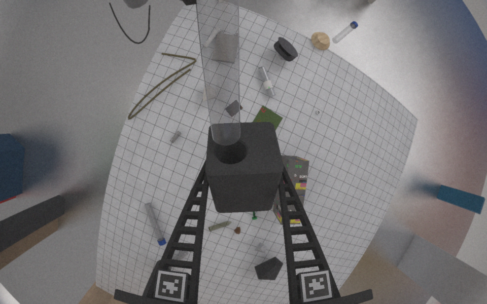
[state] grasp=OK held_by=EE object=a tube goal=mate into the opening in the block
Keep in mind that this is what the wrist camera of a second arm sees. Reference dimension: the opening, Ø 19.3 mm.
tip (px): x=226, y=136
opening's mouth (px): x=230, y=150
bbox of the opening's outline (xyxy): [215, 139, 246, 163]
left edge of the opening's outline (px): x=215, y=151
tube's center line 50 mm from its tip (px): x=220, y=58
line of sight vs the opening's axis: 41°
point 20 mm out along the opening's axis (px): x=229, y=125
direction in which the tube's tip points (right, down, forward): [0.00, 0.65, 0.76]
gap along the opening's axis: 6.3 mm
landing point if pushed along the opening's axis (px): x=227, y=143
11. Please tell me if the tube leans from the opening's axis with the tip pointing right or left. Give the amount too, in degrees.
0°
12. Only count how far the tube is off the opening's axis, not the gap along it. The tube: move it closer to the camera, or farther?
Closer
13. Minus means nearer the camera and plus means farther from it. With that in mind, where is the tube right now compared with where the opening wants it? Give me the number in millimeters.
+6.1 mm
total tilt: 0°
